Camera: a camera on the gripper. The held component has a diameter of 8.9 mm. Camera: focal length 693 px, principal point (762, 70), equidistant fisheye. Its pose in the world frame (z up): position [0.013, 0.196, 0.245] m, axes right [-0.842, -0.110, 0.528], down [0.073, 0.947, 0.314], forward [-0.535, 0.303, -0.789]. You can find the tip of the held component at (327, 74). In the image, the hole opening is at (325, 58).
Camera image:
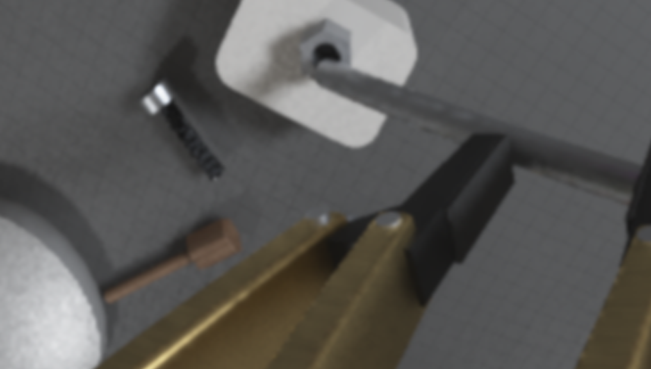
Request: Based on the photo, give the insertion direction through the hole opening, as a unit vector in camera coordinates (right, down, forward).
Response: [-0.53, -0.31, 0.79]

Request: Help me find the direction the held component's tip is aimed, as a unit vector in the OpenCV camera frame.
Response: [-0.92, -0.20, 0.35]

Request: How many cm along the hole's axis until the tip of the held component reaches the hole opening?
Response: 0.50 cm

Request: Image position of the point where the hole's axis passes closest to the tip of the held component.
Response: (325, 63)

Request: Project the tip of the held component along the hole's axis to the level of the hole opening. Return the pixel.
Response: (327, 68)

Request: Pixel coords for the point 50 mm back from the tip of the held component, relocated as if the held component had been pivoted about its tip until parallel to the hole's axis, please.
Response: (321, 144)

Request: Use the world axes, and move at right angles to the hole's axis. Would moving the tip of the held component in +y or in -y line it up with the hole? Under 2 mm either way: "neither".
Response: -y

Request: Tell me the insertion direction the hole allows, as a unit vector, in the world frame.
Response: [0.00, 0.00, -1.00]

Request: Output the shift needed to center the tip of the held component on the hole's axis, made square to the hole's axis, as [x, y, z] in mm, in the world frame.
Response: [0.3, -3.4, 0.0]

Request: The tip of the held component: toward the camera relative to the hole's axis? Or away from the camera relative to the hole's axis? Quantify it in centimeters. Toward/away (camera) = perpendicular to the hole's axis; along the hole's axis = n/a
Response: Away, 0.32 cm

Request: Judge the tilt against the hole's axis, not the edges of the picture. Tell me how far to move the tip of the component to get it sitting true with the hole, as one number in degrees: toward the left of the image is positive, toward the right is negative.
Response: -34°

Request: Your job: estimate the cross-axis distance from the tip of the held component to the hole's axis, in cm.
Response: 0.34 cm
